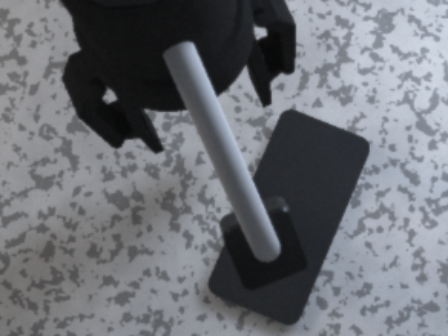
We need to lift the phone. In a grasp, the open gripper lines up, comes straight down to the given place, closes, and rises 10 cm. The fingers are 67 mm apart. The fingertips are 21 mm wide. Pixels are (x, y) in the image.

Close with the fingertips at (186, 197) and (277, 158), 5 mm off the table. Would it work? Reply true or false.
false
